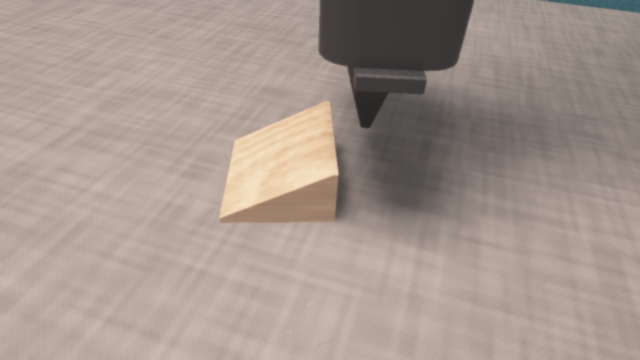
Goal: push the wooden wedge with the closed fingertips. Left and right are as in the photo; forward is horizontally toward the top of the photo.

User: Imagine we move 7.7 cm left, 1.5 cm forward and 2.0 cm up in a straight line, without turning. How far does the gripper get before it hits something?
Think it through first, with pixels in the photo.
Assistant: Path of the gripper's tip: (364, 122) to (222, 71)
Height above the table: 1.7 cm to 3.6 cm
After 1.6 cm, a finger hits the wooden wedge at (329, 105).
Answer: About 1.6 cm
